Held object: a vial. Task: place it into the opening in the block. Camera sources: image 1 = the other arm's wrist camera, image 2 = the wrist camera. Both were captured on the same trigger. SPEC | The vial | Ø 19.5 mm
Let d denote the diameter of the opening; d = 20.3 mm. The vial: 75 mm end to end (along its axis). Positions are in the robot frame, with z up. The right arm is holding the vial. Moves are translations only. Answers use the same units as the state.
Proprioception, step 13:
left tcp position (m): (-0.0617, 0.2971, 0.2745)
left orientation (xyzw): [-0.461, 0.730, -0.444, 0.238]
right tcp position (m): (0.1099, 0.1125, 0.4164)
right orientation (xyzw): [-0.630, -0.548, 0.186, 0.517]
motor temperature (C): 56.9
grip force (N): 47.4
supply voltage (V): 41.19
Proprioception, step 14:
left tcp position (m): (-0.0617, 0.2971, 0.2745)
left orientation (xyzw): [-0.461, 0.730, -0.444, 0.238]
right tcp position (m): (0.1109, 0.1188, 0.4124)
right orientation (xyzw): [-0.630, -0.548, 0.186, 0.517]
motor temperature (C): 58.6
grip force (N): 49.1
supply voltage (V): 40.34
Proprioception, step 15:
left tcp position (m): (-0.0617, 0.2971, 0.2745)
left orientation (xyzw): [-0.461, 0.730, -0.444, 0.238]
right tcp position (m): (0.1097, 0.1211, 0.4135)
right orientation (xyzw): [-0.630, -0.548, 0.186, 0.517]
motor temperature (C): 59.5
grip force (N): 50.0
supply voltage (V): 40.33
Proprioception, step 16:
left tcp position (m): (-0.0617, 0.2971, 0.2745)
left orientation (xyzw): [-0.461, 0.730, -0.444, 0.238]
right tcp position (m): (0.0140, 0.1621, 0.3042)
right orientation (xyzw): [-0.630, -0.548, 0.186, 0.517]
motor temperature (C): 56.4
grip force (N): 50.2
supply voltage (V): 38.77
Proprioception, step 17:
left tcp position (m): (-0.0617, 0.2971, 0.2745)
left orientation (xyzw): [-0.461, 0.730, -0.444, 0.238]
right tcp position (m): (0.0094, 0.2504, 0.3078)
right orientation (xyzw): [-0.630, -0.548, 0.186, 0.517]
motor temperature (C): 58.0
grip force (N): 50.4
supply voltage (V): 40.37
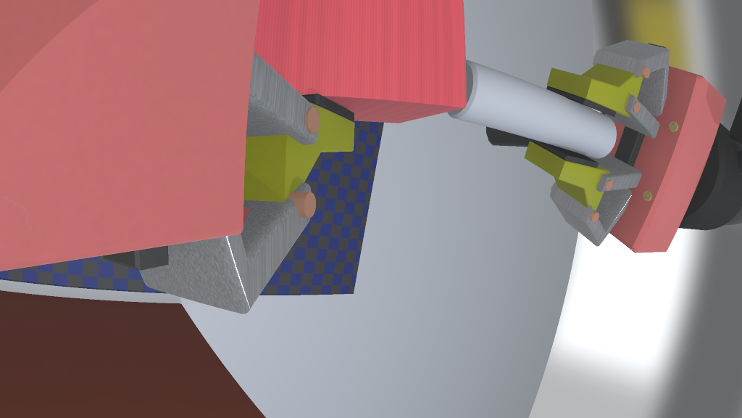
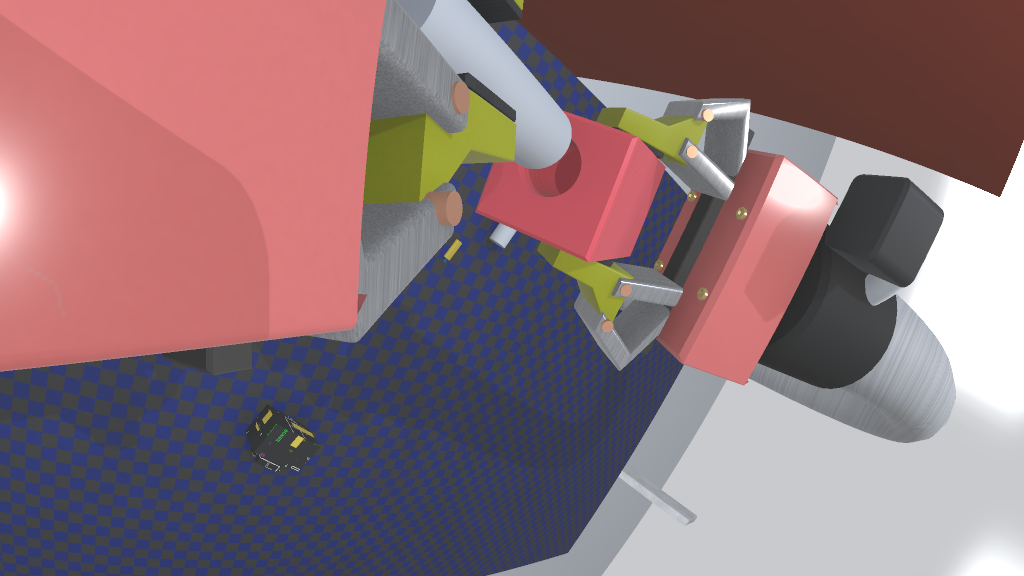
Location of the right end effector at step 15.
(0.1097, 0.1211, 0.4135)

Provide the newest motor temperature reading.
58.0 C
